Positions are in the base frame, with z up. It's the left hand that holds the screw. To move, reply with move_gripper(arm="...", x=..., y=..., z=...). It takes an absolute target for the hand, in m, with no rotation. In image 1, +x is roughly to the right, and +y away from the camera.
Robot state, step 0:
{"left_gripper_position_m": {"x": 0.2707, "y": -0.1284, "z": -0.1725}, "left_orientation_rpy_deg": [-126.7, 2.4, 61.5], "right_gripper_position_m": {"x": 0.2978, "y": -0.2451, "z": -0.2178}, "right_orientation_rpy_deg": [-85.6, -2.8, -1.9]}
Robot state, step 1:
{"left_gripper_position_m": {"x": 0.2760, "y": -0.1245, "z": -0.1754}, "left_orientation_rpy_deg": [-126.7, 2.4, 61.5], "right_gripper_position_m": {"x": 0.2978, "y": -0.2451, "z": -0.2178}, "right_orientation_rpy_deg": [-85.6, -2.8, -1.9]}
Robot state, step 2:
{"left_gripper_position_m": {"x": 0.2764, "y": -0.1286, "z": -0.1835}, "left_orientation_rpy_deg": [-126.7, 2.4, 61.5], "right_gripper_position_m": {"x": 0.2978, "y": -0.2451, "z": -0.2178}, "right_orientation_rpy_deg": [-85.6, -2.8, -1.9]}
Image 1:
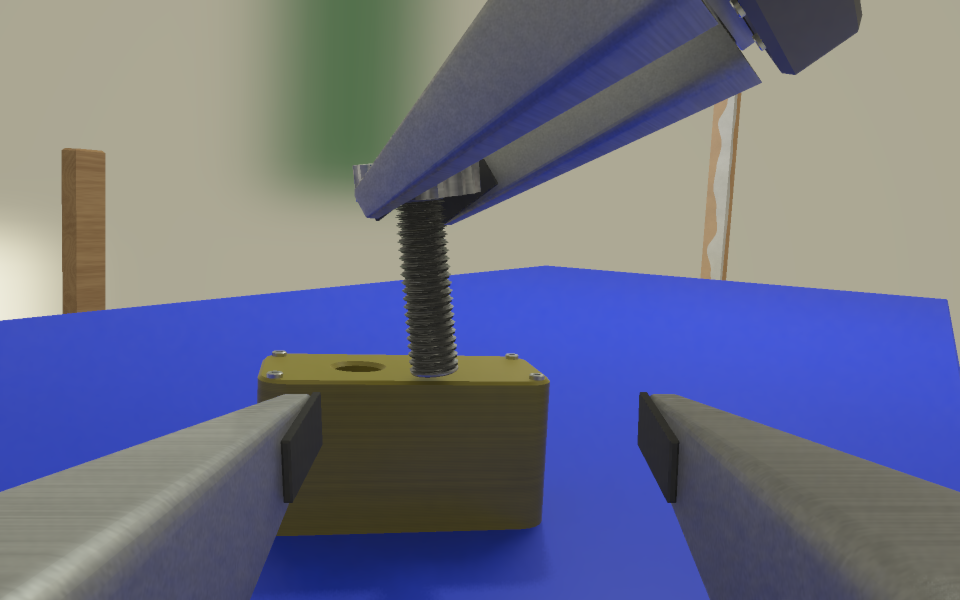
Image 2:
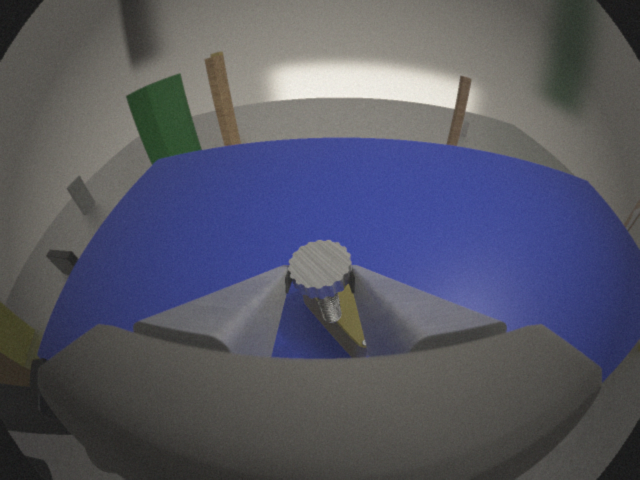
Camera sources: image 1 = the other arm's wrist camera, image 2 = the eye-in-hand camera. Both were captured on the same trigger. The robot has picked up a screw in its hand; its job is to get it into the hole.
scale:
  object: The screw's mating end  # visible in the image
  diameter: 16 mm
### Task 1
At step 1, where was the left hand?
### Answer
{"x": 0.2760, "y": -0.1245, "z": -0.1754}
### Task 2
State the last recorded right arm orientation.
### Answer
[-85.6, -2.8, -1.9]
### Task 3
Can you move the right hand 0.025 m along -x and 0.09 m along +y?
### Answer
move_gripper(arm="right", x=0.2728, y=-0.1551, z=-0.2178)
